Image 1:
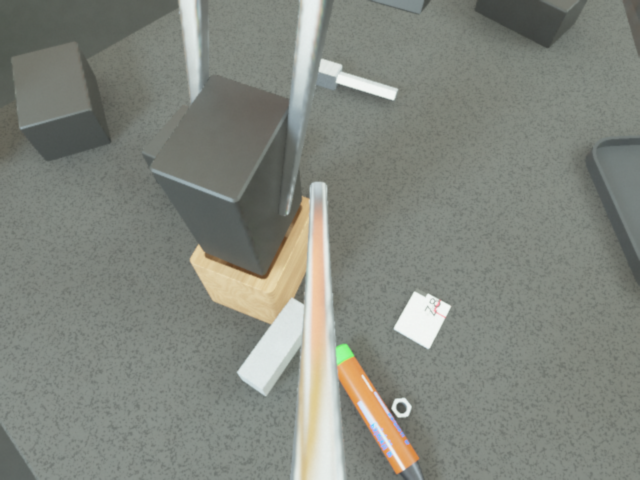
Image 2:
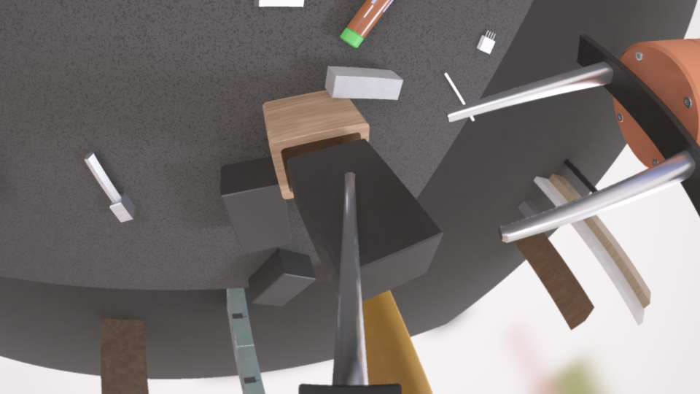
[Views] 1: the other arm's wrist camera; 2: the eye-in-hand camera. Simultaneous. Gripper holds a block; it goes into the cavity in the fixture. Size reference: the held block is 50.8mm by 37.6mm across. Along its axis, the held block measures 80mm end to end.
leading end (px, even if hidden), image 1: (253, 224)
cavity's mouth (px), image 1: (254, 230)
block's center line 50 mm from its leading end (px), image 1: (237, 175)
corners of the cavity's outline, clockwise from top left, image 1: (244, 185), (304, 205), (266, 281), (202, 256)
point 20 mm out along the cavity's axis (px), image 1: (250, 211)
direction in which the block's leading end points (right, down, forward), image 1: [0.01, 0.40, 0.92]
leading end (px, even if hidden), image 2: (328, 170)
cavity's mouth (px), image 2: (323, 163)
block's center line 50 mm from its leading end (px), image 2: (363, 228)
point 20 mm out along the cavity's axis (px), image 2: (332, 183)
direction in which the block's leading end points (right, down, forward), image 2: [-0.41, -0.66, 0.63]
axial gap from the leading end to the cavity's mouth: 9.2 mm
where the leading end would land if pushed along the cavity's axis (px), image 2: (324, 161)
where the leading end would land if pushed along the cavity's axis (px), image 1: (255, 232)
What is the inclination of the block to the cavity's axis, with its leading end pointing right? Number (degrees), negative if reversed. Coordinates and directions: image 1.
+2
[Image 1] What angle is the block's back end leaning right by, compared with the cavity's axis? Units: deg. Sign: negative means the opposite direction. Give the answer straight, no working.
-2
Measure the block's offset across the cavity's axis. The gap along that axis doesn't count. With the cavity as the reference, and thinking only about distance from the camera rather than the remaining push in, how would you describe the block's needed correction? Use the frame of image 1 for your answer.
Further from the camera
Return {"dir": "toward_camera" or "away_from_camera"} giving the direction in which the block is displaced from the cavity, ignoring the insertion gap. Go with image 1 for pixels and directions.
{"dir": "toward_camera"}
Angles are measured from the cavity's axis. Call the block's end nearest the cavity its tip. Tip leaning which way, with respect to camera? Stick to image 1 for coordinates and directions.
Away from the camera.
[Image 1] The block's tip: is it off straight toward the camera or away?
Away, by 5°.
